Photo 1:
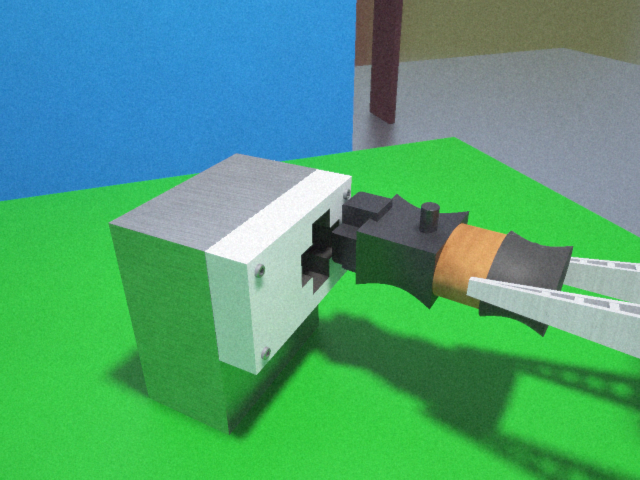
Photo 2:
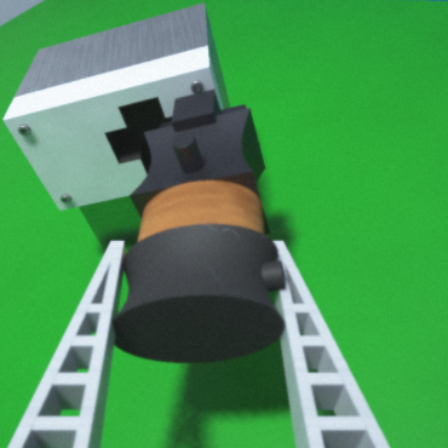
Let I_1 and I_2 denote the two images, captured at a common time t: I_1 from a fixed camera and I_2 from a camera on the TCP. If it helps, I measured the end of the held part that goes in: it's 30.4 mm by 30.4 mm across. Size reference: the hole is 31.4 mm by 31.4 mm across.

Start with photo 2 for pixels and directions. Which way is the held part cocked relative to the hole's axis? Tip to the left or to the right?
right
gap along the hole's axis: 2 mm
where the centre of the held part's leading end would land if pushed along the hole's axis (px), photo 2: x=207, y=125

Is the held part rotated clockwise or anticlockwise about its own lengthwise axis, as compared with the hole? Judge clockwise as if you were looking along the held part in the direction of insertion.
anticlockwise

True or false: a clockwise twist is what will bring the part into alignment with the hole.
True

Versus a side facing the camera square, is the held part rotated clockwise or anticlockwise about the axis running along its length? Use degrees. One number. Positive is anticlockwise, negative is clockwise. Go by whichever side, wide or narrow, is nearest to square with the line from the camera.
19
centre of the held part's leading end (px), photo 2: x=207, y=129
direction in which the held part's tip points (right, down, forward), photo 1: [-0.85, -0.26, 0.46]

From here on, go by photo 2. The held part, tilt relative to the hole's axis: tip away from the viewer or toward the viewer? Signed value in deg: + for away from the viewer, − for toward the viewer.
-1

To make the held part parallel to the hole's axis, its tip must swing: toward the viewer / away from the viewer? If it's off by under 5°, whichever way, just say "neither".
neither

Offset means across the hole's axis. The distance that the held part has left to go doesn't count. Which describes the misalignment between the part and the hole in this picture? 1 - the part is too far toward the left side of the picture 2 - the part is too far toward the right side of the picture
2
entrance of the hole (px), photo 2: x=152, y=139
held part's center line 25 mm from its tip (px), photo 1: x=405, y=246
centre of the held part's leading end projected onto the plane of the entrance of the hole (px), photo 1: x=344, y=228

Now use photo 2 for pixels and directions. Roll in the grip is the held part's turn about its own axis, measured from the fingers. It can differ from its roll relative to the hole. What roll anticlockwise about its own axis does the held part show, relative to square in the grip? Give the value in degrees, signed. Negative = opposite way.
17
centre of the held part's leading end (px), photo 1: x=349, y=229
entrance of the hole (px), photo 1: x=321, y=252
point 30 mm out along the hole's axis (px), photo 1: x=394, y=271
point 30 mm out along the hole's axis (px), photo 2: x=147, y=193

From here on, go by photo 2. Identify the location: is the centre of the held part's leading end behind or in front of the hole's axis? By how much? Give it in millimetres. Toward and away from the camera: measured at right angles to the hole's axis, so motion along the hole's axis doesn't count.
6 mm in front
